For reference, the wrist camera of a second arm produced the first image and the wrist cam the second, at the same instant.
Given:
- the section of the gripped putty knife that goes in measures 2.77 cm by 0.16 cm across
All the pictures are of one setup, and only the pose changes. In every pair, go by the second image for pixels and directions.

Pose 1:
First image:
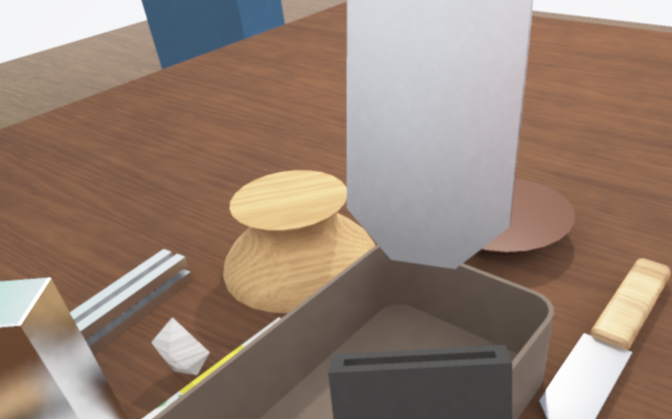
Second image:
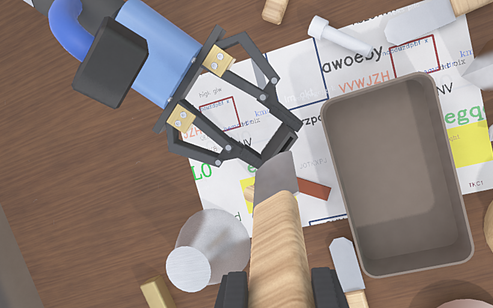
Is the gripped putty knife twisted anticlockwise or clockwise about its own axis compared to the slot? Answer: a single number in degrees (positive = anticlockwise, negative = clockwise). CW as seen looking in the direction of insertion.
-21
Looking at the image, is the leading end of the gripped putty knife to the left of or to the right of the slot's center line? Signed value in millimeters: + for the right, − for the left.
-5.8
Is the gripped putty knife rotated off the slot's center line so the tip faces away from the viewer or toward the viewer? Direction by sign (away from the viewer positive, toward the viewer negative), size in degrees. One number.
-3
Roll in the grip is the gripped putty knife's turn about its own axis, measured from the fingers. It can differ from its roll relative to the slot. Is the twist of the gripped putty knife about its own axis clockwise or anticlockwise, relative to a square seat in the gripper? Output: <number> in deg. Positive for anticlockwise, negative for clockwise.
30
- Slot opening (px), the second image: (280,153)
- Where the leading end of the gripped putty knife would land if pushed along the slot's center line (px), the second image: (271,149)

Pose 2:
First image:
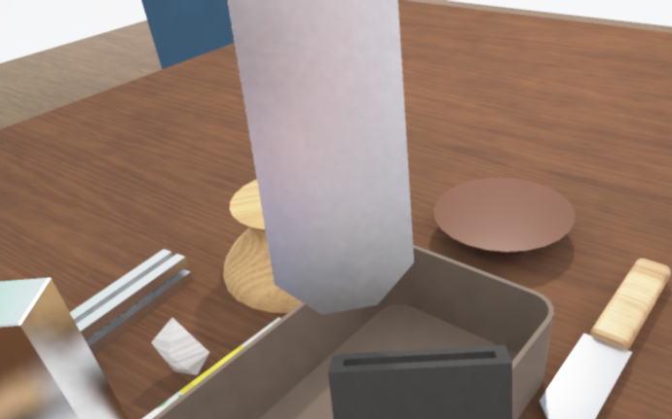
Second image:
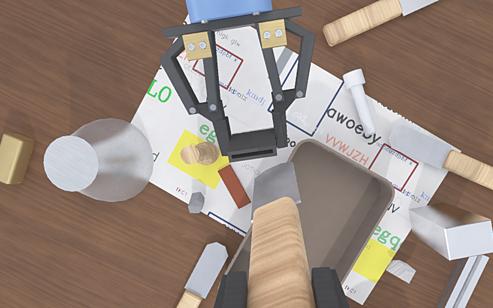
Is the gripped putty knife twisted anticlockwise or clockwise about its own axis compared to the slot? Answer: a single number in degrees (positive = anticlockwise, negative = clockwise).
16
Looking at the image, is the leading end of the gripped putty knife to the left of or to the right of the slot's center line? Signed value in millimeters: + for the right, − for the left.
14.9
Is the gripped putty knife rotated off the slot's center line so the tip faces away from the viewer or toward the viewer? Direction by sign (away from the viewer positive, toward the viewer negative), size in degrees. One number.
3
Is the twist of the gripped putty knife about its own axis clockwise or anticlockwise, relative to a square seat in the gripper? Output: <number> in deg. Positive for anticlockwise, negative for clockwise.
22
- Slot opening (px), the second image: (252,154)
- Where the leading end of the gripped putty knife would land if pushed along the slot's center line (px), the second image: (273,163)

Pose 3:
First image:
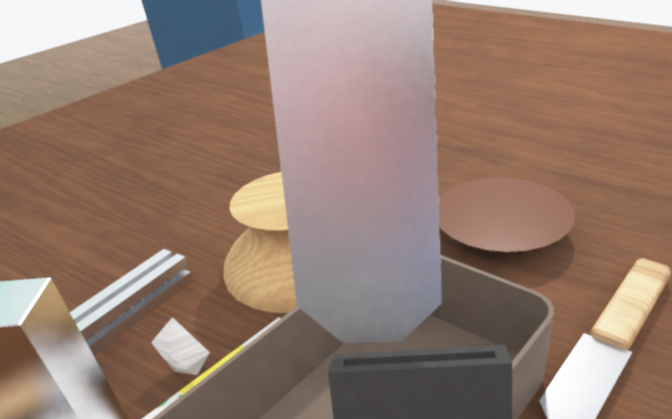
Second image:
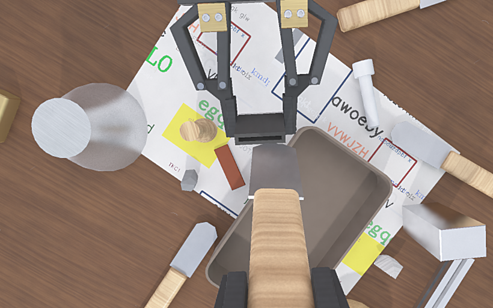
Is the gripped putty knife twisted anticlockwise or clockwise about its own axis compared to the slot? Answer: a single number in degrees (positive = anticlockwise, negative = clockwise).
-5
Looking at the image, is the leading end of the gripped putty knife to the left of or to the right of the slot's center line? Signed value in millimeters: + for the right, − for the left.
9.2
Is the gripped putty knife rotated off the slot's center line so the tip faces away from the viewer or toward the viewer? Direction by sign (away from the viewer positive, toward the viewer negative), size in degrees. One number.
-1
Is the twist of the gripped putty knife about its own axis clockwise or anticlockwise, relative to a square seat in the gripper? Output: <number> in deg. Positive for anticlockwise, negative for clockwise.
-5
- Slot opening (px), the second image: (260,138)
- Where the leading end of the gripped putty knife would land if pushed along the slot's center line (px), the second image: (273,142)

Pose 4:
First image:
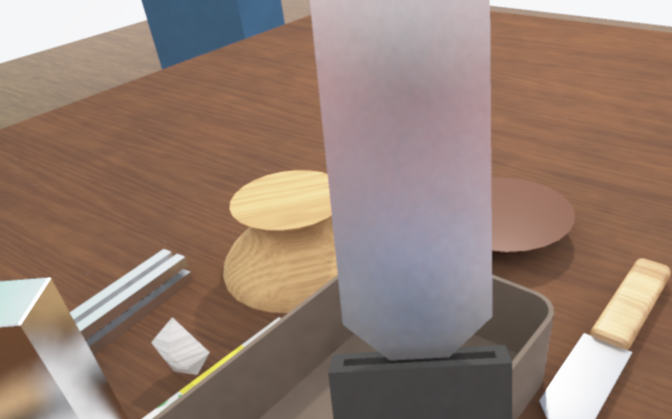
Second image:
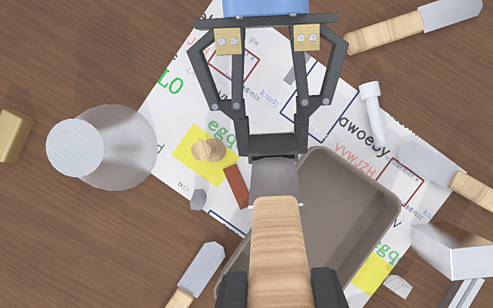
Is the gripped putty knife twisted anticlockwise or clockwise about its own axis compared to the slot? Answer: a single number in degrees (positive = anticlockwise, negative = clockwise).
0
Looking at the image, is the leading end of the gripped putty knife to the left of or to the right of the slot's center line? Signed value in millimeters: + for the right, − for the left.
0.0
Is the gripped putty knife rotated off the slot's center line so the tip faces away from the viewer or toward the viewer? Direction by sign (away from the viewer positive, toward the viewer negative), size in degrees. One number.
0
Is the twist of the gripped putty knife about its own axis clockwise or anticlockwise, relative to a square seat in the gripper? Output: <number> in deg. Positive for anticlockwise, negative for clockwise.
0
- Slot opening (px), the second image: (273,157)
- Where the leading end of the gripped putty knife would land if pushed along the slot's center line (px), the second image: (273,157)

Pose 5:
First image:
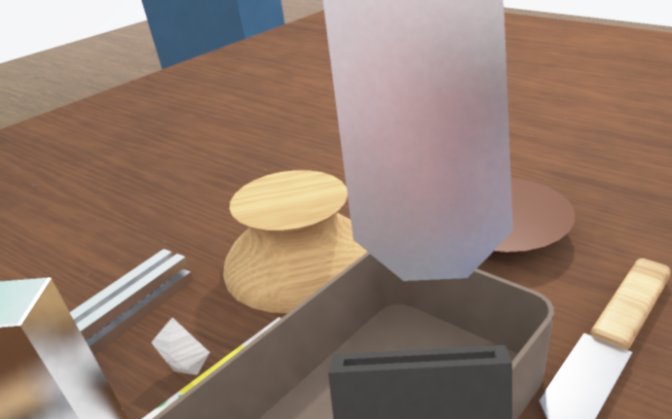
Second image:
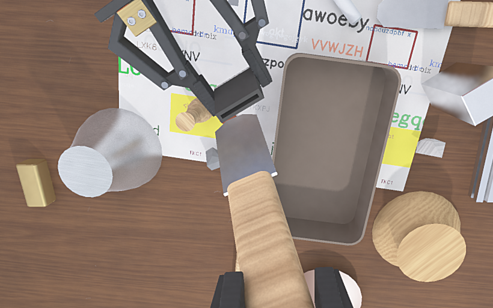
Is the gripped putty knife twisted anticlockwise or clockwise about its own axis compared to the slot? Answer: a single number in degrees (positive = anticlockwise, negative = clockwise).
-9
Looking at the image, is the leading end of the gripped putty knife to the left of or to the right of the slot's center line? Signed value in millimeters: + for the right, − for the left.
-4.3
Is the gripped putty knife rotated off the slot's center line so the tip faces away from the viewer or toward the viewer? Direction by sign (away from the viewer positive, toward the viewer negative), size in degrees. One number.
-1
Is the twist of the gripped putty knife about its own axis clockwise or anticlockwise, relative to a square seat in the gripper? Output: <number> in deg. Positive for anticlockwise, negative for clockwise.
18
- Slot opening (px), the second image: (239,106)
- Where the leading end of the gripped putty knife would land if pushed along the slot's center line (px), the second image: (233,106)
